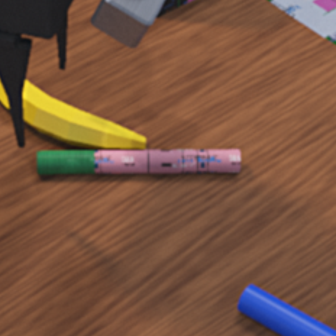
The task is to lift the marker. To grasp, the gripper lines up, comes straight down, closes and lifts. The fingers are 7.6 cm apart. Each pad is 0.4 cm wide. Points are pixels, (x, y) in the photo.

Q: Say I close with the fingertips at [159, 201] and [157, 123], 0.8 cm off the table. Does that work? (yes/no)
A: yes
